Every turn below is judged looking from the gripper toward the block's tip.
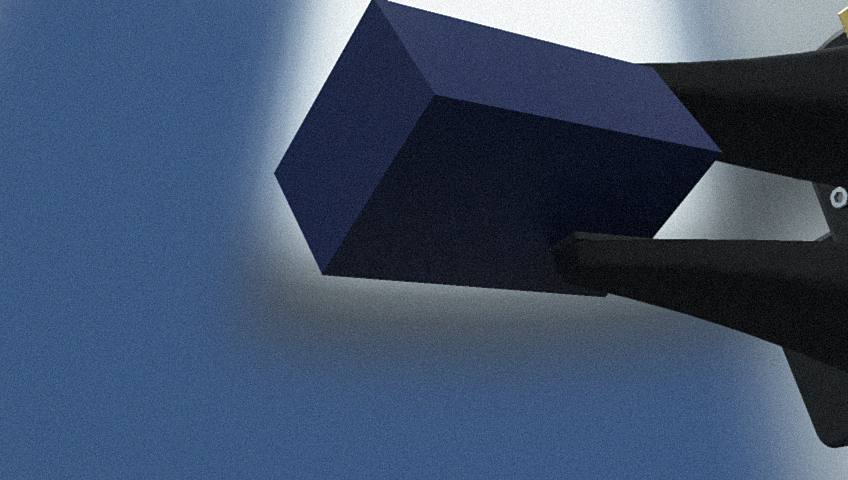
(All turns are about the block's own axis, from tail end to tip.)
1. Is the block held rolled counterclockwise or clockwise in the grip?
clockwise

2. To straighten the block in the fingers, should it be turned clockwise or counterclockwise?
counterclockwise
